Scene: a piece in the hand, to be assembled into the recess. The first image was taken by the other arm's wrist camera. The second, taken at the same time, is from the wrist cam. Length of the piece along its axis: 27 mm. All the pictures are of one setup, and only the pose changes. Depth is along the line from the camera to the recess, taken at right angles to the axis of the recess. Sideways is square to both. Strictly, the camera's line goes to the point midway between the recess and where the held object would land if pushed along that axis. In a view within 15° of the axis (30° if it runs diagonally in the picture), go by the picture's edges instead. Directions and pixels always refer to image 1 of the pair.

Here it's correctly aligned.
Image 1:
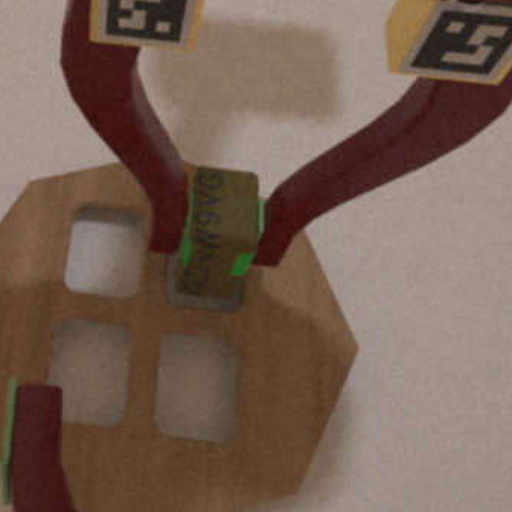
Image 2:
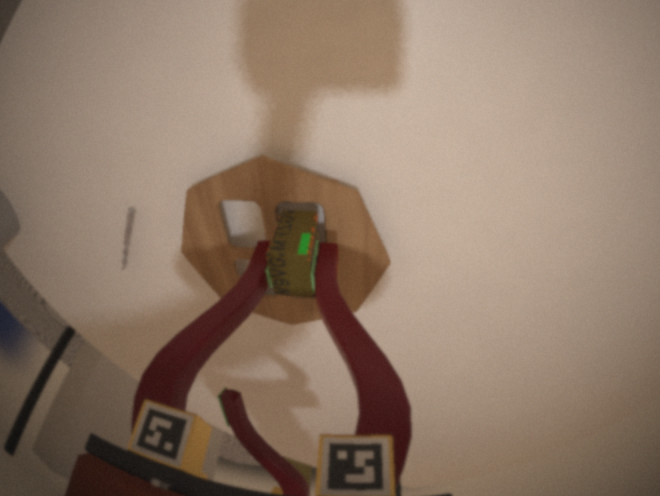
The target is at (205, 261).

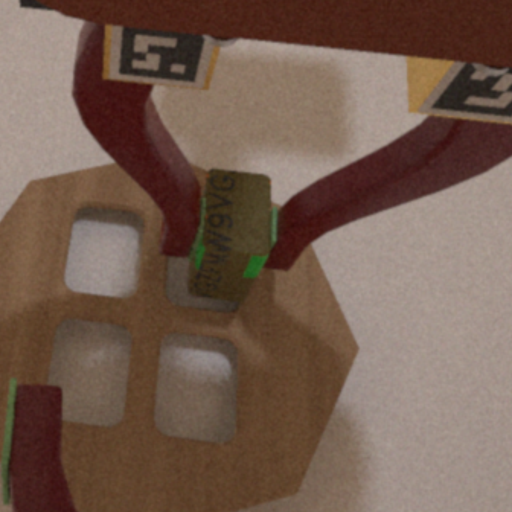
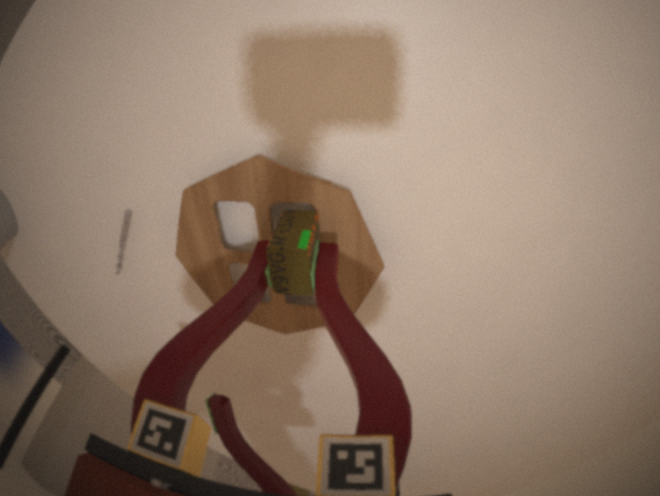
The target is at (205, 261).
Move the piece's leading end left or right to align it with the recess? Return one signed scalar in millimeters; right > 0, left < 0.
-3.1
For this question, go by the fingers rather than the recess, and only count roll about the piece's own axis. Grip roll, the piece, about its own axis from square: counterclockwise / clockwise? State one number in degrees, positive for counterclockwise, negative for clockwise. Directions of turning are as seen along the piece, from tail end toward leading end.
0
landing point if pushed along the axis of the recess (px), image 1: (217, 262)
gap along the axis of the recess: 0.8 mm

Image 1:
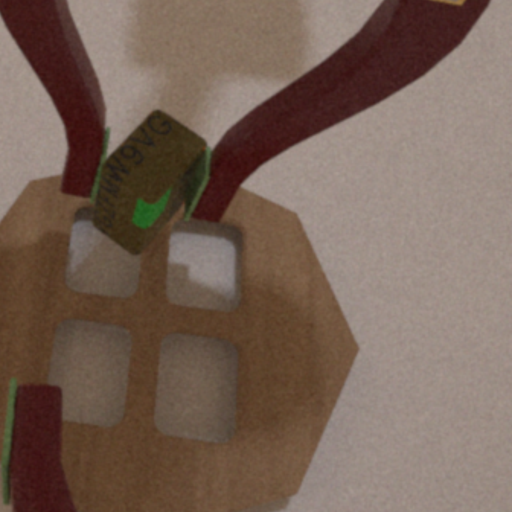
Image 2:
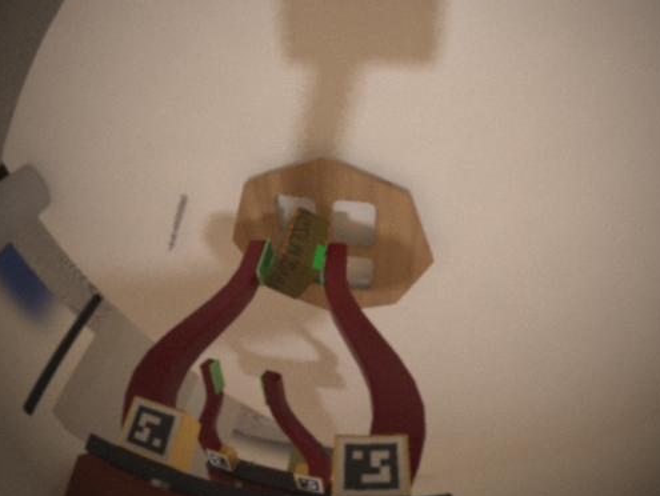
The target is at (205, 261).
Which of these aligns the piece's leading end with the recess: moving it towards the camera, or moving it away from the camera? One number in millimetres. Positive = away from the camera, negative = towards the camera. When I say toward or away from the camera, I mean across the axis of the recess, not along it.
-2.7
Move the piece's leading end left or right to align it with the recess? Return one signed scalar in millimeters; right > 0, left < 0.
+20.2
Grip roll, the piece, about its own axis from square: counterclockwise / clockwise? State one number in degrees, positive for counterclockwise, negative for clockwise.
-31
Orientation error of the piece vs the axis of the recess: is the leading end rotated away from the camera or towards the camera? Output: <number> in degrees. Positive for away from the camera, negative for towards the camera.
0
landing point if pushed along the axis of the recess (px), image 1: (135, 233)
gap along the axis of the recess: 12.1 mm
